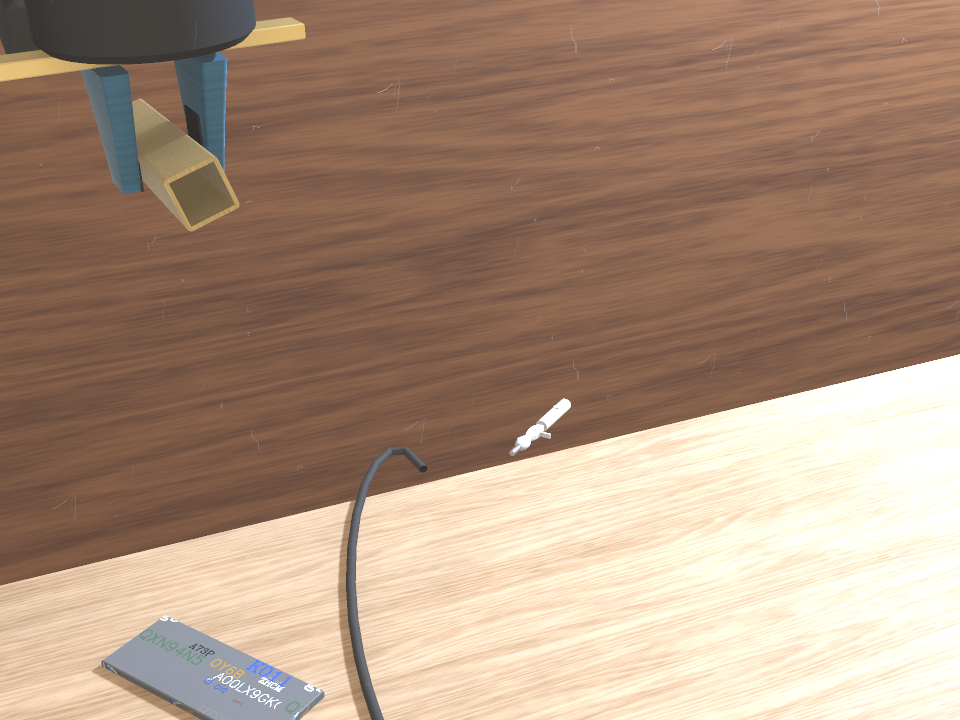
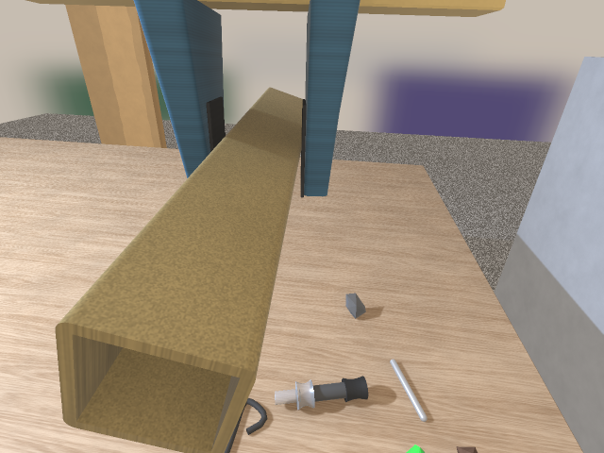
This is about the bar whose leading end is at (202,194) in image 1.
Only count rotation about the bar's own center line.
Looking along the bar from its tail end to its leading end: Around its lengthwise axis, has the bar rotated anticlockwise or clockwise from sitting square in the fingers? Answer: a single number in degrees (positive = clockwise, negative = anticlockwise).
17
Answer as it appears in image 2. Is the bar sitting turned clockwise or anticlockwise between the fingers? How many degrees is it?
clockwise, 17 degrees
